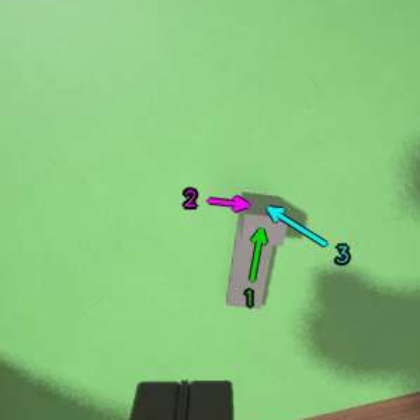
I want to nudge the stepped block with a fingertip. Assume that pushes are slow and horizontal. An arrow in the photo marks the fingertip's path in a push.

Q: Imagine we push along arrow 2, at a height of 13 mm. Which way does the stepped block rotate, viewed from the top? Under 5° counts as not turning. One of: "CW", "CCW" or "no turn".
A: CW
